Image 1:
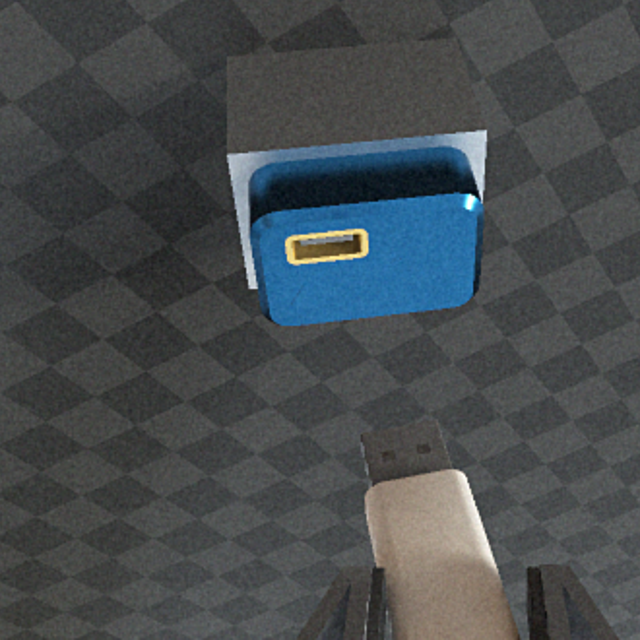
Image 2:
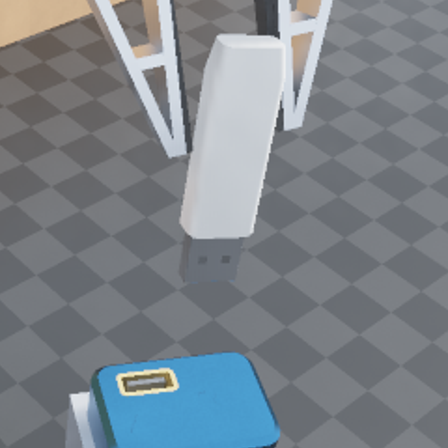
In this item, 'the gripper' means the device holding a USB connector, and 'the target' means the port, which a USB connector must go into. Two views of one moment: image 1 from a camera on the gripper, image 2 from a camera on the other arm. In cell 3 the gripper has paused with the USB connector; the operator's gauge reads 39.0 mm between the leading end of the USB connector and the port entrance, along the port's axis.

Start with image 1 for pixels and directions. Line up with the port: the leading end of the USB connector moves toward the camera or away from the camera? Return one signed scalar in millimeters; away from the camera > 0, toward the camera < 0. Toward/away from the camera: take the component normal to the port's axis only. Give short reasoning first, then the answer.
Image 1: tip at [399, 436], port at [327, 246]
Image 2: tip at [206, 276], port at [147, 382]
Let g be the gap along the axis, d the offset away from image 1's camera, and s the offset to the right in image 1
s ≈ 7.7 mm
In image 1 it looks 30.3 mm out along the axis: 0.71 g + 0.71 d - 0.02 s = 30.3
In image 2 it looks 25.0 mm out along the axis: 0.65 g - 0.69 d + 0.32 s = 25.0
Solving: g = 38.9 mm, d = 4.0 mm
Answer: -4.0
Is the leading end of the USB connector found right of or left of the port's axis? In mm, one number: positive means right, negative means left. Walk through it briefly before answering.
Tip at [399, 436], port at [327, 246]
Gap along the axis ≈ 39.0 mm
Pushed straight in, it lands at [371, 256]
Its miss has a component of 42.0 px right
Scale that way ≈ 5.47 px/mm
Offset = 42.0 / 5.47 = 7.7 mm
Answer: 7.7
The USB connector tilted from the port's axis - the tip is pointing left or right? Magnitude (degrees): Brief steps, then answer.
Tip at [399, 436]
30 mm back along its center line: [444, 602]
If it were straight, that would be at [430, 631]
The difference has a component of 17.3 px right
At about 7.74 px/mm, that's 17.3 / 7.74 = 2.2 mm
Its back end leans asin(2.2 / 30) = 4° that way, so its tip points left
Answer: 4 degrees left
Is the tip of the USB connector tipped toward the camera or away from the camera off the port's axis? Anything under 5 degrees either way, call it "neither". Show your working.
If it were straight, the USB connector would be seen about 56° from end-on
It's seen about 45° from end-on
Its back end leans 56 - 45 = 11° toward the camera, so its tip points away from the camera
Answer: away
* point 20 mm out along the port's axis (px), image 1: [336, 331]
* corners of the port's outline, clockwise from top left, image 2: [120, 377], [168, 371], [174, 387], [125, 392]
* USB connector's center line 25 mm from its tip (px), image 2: [226, 173]
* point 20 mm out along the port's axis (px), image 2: [157, 327]
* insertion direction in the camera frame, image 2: [-0.06, 0.68, 0.73]
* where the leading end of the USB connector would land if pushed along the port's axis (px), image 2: [181, 390]
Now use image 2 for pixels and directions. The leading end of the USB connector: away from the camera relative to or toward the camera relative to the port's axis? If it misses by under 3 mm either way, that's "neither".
neither
